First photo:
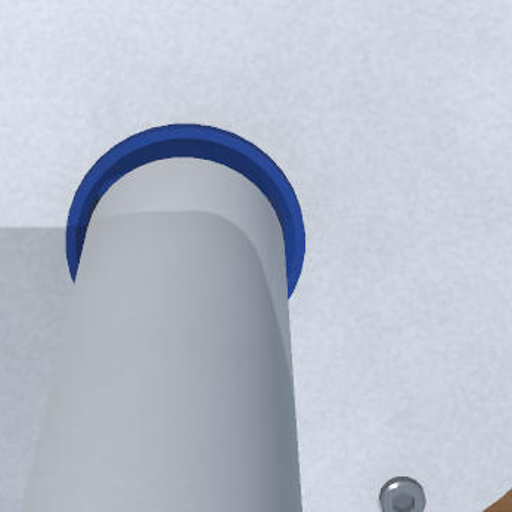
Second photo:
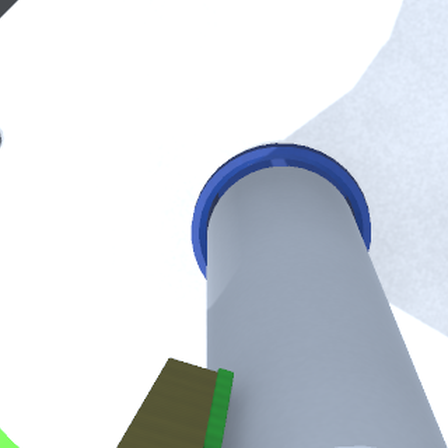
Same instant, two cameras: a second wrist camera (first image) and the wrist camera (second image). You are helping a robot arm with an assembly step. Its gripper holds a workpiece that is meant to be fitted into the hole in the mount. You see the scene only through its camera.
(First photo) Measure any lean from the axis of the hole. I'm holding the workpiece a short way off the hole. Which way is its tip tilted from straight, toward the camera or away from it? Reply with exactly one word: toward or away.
toward
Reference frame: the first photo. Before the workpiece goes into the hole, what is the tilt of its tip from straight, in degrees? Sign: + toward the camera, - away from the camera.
+4°
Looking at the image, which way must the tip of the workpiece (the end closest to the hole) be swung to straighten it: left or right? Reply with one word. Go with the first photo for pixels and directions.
left
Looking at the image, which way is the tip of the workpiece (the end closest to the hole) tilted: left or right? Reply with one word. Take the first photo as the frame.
right
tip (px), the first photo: (184, 250)
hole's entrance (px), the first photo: (185, 244)
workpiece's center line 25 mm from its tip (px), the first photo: (176, 351)
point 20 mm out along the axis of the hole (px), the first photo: (186, 308)
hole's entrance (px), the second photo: (281, 233)
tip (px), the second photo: (281, 238)
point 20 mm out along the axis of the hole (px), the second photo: (280, 283)
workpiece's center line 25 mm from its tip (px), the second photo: (293, 297)
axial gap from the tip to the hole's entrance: 2.3 mm
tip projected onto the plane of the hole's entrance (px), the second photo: (281, 233)
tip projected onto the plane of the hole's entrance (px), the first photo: (184, 244)
